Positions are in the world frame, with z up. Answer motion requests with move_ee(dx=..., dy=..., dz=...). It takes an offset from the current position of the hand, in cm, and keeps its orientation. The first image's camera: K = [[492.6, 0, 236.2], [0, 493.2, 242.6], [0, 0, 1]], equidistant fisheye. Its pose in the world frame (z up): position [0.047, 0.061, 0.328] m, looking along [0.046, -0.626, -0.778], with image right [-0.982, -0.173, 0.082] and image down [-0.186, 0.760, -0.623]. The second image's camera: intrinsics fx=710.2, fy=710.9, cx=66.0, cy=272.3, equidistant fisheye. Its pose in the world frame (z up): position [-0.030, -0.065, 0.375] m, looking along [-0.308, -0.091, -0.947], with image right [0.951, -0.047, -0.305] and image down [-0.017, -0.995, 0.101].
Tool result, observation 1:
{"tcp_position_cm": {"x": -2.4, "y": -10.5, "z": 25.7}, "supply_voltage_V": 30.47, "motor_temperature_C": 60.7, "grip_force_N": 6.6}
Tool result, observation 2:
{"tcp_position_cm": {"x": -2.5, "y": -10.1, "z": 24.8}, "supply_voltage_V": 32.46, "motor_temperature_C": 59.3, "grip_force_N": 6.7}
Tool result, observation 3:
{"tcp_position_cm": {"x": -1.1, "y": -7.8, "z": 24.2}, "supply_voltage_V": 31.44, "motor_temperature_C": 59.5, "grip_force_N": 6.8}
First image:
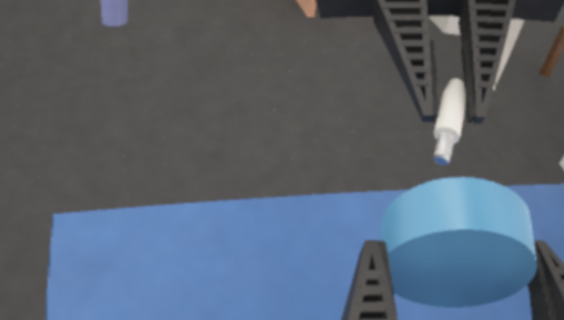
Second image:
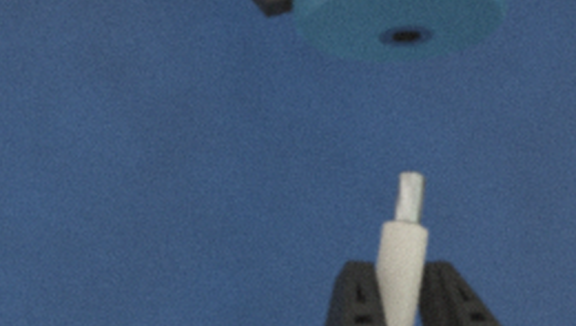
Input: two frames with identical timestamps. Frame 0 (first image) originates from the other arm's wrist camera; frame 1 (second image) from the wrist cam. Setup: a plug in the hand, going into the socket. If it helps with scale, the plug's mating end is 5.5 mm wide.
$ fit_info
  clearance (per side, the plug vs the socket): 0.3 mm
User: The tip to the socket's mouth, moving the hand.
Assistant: move_ee(dx=0.1, dy=2.7, dz=-0.3)
